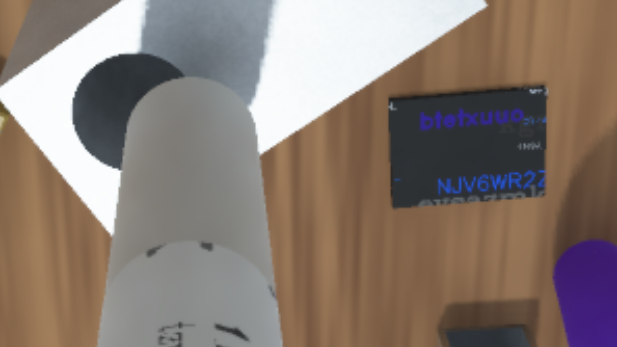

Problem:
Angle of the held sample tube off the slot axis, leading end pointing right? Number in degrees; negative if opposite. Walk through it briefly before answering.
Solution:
Leading end at (191, 137)
50 mm back along its center line: (190, 298)
If it were straight, that would be at (190, 298)
The difference has a component of 0.0 px right
At about 8.94 px/mm, that's 0.0 / 8.94 = 0.0 mm
Its tail end leans asin(0.0 / 50) = 0° that way
=> 0
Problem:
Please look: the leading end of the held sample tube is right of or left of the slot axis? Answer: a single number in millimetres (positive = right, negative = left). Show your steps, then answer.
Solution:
Leading end at (191, 137), slot at (135, 113)
Gap along the axis ≈ 12.8 mm
Pushed straight in, it lands at (191, 107)
Its miss has a component of 55.9 px right
Scale that way ≈ 6.44 px/mm
Offset = 55.9 / 6.44 = 8.7 mm
=> 8.7
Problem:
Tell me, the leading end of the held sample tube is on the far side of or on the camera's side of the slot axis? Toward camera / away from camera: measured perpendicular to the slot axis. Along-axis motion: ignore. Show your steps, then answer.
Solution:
Leading end at (191, 137), slot at (135, 113)
Gap along the axis ≈ 12.8 mm
Pushed straight in, it lands at (191, 107)
Its miss has a component of 10.1 px towards the camera
Scale that way ≈ 6.06 px/mm
Offset = 10.1 / 6.06 = 1.7 mm
=> Camera's side
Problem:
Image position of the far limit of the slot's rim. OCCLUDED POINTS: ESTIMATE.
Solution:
(132, 172)
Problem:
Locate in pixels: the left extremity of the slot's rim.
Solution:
(71, 109)
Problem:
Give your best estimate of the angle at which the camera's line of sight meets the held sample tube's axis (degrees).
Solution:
21
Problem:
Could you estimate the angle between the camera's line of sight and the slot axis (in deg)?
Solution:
20
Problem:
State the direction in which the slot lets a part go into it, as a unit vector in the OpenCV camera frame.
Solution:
[0.00, -0.41, 0.91]
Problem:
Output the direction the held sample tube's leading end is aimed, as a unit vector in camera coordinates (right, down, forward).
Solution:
[0.00, -0.41, 0.91]
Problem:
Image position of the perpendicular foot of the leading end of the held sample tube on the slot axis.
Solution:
(131, 143)
